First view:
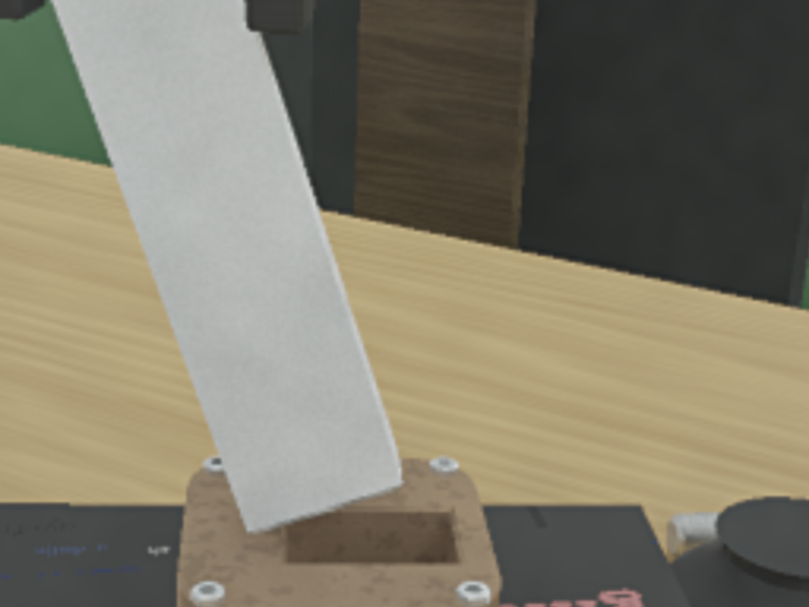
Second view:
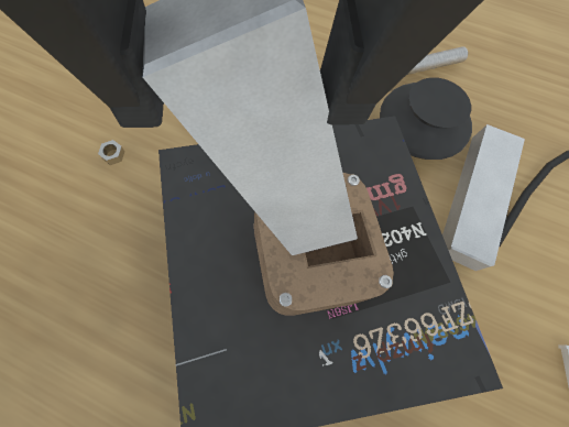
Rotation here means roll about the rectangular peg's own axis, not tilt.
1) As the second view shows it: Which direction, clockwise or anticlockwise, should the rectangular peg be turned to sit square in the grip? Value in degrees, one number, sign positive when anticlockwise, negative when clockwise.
-7

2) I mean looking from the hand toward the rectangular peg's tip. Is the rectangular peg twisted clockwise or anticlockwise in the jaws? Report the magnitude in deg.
7 deg anticlockwise

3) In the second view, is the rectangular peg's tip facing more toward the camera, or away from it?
away

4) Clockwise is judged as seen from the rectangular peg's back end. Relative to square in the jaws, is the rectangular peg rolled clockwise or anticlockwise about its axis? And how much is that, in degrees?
7 deg anticlockwise

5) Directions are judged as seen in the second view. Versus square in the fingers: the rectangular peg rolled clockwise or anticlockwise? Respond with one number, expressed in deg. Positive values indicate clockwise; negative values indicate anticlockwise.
-7
